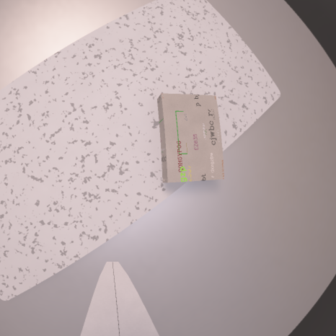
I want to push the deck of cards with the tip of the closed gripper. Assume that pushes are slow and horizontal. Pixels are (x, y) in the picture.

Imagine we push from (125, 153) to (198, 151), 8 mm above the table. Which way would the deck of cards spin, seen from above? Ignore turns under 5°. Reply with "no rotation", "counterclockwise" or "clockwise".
counterclockwise
